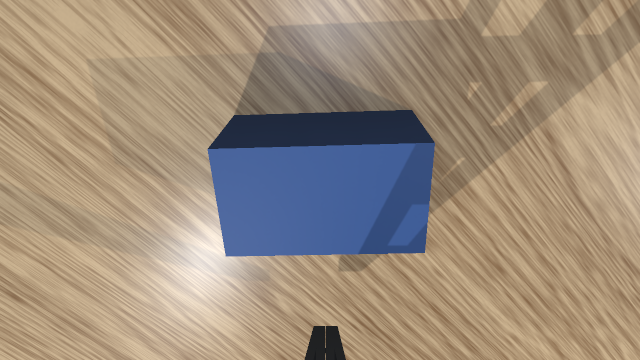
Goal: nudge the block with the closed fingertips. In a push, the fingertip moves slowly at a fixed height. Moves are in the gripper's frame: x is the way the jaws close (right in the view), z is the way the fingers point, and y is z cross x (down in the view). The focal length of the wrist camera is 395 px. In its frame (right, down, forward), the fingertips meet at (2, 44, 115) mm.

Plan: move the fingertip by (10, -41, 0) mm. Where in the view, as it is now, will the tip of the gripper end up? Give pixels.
(364, 209)

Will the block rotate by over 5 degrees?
Yes.
